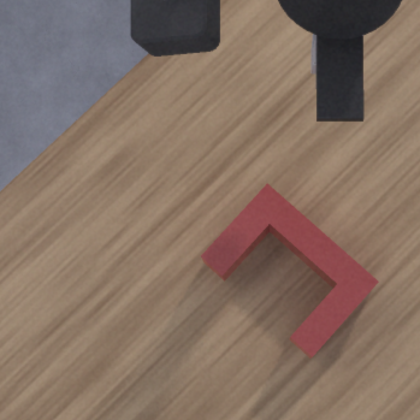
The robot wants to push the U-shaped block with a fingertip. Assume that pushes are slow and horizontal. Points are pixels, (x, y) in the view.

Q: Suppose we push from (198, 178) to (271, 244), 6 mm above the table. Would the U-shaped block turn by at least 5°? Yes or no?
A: No
